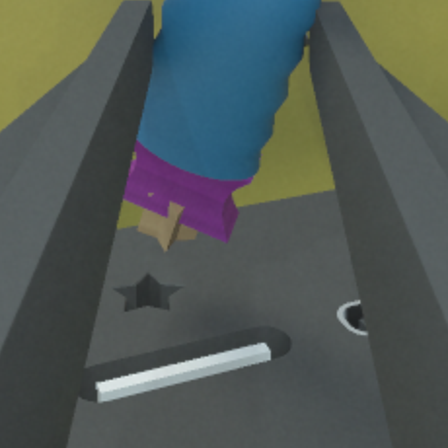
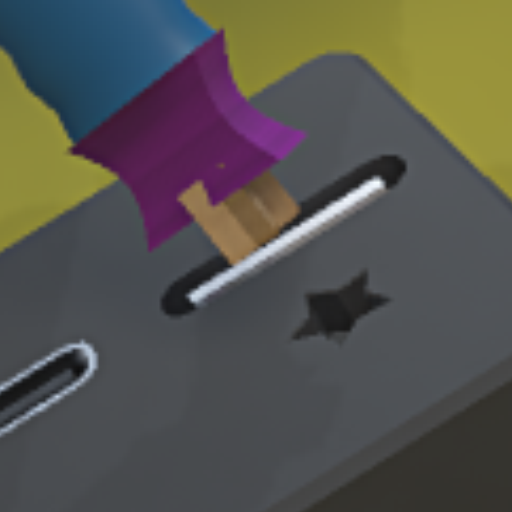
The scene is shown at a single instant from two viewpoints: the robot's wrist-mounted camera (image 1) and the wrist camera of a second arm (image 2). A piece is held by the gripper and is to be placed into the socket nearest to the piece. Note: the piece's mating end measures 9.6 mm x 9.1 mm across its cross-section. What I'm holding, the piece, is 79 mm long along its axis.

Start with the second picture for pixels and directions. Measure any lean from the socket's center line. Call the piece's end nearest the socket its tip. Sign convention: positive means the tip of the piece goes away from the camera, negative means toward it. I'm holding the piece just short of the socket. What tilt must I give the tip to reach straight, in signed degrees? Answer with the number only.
24.3
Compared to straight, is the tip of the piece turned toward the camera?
Yes
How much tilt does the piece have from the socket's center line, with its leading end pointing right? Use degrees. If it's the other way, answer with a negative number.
7.4
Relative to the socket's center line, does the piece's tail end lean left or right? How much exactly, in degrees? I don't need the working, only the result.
7.4 deg left
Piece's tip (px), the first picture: (166,228)
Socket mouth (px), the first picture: (148,292)
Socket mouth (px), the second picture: (337,309)
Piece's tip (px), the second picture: (263,240)
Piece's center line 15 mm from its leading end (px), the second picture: (172,126)
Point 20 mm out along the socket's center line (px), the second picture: (253,168)
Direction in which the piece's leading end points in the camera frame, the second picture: [0.61, 0.77, 0.19]
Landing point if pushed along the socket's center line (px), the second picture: (311,318)
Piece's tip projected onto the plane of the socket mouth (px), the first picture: (166,292)
